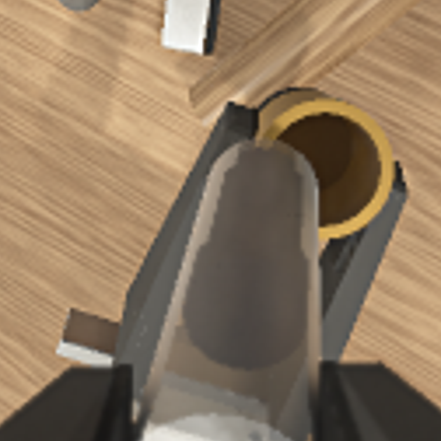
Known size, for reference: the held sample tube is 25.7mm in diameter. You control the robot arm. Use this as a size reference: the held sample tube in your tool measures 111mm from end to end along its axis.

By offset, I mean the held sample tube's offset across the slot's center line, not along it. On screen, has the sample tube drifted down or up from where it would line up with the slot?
Down
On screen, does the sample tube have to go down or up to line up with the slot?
Up
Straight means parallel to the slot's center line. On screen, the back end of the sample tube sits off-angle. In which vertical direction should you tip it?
Up
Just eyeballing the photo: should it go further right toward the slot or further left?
It should go further right.
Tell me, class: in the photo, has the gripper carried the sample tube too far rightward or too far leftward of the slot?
It has carried it too far leftward.
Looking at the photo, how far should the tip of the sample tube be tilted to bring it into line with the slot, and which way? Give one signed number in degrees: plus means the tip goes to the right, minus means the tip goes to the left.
-5°
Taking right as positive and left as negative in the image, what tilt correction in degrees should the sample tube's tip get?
-5°
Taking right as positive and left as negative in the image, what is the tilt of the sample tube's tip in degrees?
5°
